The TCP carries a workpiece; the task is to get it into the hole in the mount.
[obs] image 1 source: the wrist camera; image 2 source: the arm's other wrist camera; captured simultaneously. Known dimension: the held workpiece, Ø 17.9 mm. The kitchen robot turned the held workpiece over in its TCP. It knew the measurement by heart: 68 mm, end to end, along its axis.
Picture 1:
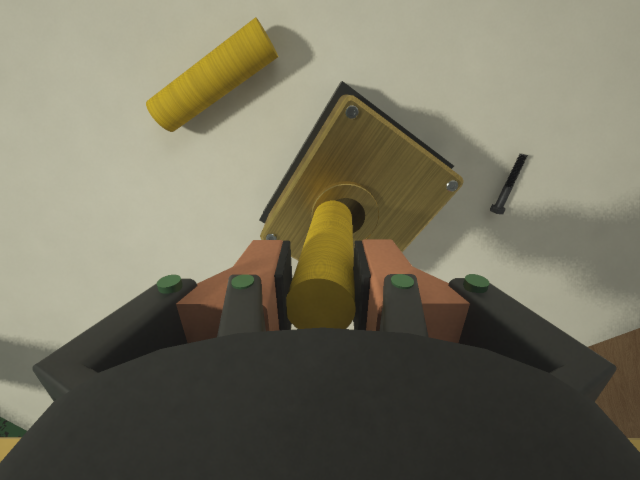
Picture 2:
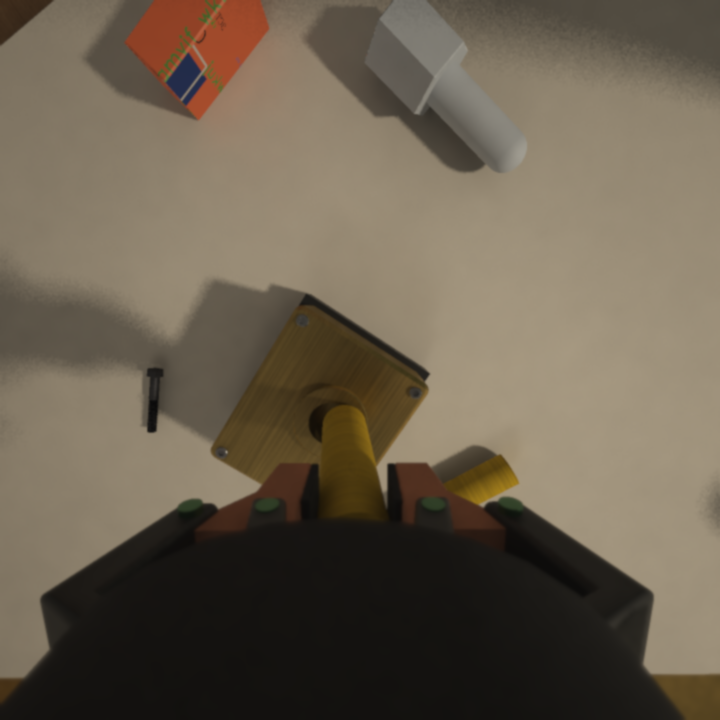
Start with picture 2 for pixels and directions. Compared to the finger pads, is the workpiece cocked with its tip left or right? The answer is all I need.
Left
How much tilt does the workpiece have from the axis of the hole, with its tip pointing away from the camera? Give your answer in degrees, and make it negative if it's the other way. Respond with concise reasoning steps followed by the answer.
Tip at [344, 425]
50 mm back along its center line: [350, 498]
If it were straight, that would be at [336, 487]
The difference has a component of 8.0 px farther from the camera
At about 3.33 px/mm, that's 8.0 / 3.33 = 2.4 mm
Its tail end leans asin(2.4 / 50) = 3° that way, so its tip points closer to the camera
Answer: -3
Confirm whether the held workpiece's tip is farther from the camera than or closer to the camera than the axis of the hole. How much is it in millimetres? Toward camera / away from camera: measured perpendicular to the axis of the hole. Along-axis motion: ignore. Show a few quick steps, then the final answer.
Picture 2: tip at [344, 425], hole at [330, 424]
Picture 1: tip at [332, 219], hole at [345, 217]
Let g be the gap along the axis, d the offset away from picture 2's camera, and s the offset to the right in picture 2
s ≈ 5.8 mm
In picture 2 it looks -0.9 mm out along the axis: 0.35 g + 0.94 d - 0.05 s = -0.9
In picture 1 it looks -0.1 mm out along the axis: 0.39 g - 0.85 d - 0.35 s = -0.1
Solving: g = 2.0 mm, d = -1.4 mm
Answer: Closer, 1.4 mm
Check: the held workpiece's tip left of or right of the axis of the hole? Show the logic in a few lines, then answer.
Tip at [344, 425], hole at [330, 424]
Gap along the axis ≈ 1.9 mm
Pushed straight in, it lands at [344, 423]
Its miss has a component of 13.7 px right
Scale that way ≈ 2.36 px/mm
Offset = 13.7 / 2.36 = 5.8 mm
Answer: Right
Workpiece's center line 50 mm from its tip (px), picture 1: [324, 273]
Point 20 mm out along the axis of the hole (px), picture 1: [348, 236]
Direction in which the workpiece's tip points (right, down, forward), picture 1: [0.08, -0.40, 0.91]
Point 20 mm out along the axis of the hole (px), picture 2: [325, 442]
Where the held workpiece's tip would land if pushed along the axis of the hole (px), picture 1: [332, 217]
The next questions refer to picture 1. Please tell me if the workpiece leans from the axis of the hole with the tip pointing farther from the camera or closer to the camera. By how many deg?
Farther, 4 deg
